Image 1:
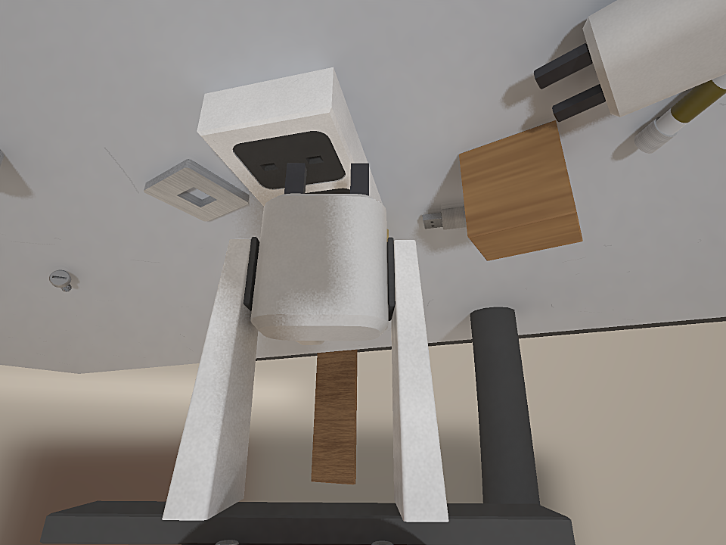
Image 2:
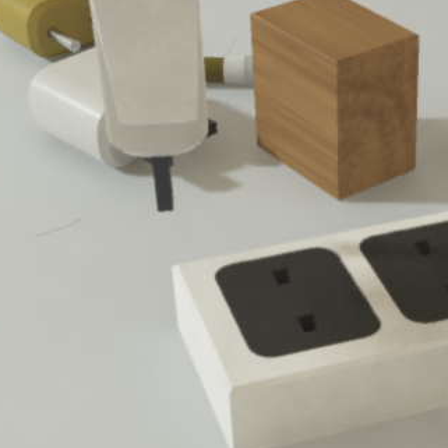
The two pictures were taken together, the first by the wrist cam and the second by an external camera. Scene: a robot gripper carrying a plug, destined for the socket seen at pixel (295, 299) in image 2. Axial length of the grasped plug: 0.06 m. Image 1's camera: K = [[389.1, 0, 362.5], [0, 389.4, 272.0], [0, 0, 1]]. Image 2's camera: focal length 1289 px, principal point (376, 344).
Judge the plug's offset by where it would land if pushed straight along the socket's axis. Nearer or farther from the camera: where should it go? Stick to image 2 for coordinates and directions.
nearer
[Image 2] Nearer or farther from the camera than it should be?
farther
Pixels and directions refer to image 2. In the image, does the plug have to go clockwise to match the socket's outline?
No.
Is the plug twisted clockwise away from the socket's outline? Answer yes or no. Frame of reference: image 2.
Yes
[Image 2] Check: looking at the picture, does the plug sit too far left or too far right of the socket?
Too far left
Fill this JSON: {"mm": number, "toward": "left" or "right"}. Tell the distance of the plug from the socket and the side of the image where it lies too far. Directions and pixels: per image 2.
{"mm": 31.2, "toward": "left"}
